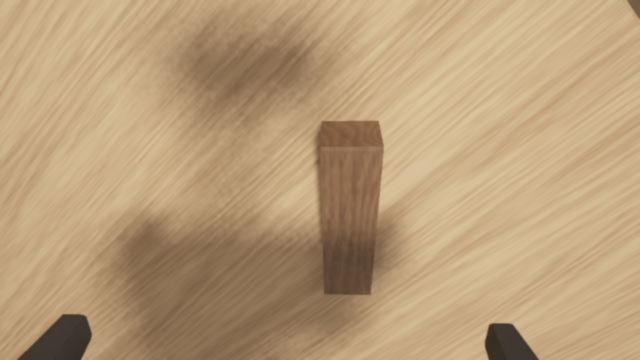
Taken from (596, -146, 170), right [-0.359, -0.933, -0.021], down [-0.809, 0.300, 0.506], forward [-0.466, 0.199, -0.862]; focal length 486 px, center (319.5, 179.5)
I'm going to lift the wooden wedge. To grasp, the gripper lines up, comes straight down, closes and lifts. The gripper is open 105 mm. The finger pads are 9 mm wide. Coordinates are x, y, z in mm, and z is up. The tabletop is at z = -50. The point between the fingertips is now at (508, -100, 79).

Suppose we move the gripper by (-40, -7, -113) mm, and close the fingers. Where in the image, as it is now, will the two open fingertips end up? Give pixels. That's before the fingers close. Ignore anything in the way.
(244, 202) and (454, 206)

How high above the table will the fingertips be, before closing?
17 mm

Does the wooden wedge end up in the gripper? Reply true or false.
true
